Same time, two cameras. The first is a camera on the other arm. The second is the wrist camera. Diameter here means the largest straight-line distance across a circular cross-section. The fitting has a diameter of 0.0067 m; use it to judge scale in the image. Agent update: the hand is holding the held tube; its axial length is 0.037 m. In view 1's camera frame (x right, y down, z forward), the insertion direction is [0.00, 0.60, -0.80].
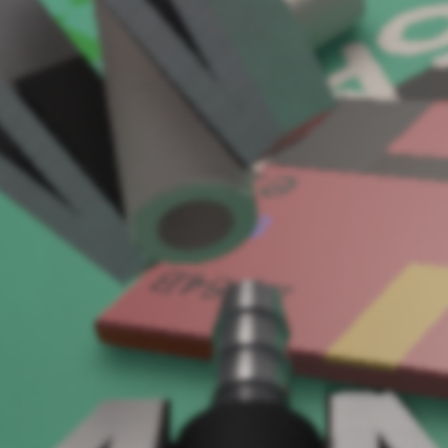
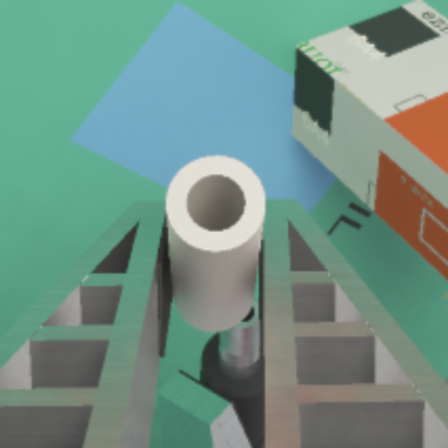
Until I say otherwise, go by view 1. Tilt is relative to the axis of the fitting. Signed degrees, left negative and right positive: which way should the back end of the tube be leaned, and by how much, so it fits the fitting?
+10°
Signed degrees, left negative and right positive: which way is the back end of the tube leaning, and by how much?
-10°
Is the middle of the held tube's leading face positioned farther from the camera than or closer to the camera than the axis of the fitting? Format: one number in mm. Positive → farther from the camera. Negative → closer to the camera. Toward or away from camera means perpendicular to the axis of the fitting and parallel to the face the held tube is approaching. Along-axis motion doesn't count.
2.1
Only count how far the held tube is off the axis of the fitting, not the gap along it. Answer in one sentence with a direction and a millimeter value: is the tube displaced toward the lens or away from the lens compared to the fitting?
It is displaced 2.1 mm away from the lens.
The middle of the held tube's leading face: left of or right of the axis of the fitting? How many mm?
left, 5.1 mm
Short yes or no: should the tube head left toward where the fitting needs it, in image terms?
No
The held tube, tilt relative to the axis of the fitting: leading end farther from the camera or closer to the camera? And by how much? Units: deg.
farther, 7 deg
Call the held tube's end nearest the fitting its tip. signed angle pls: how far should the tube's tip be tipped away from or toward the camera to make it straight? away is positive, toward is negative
-7°
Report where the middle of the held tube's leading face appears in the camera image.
[195, 225]
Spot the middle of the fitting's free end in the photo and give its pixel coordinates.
[251, 301]
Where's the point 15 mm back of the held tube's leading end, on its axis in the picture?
[172, 102]
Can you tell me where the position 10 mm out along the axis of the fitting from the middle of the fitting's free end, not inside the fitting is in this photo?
[253, 220]
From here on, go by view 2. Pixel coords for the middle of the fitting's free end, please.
[243, 311]
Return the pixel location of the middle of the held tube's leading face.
[213, 290]
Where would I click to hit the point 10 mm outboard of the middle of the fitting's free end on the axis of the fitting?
[246, 278]
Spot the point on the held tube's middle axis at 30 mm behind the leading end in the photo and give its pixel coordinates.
[215, 221]
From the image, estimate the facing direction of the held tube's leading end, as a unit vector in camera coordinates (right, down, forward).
[-0.04, 0.51, 0.86]
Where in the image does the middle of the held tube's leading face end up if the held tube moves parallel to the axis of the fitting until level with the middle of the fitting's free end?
[211, 327]
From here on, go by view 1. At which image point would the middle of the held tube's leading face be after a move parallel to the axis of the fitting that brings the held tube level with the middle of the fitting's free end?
[191, 317]
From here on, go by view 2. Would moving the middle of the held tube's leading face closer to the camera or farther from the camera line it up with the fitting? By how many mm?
farther, 3.0 mm
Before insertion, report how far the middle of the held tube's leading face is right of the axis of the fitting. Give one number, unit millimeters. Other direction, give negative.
-4.6
